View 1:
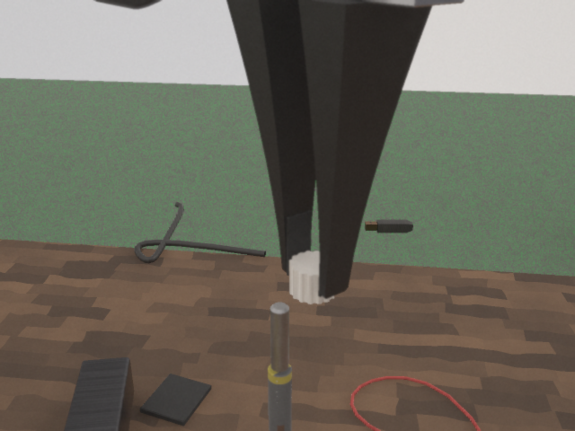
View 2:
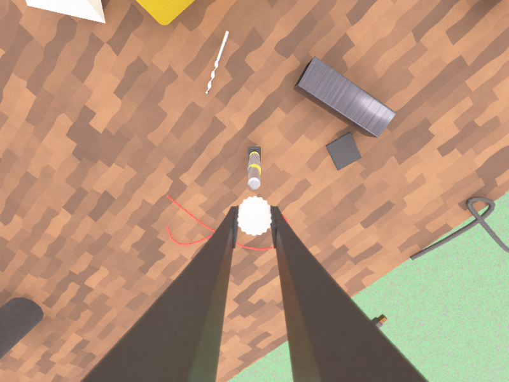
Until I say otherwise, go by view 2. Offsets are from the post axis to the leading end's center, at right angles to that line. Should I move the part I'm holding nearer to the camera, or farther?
I should move it nearer.
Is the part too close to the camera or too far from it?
Too far
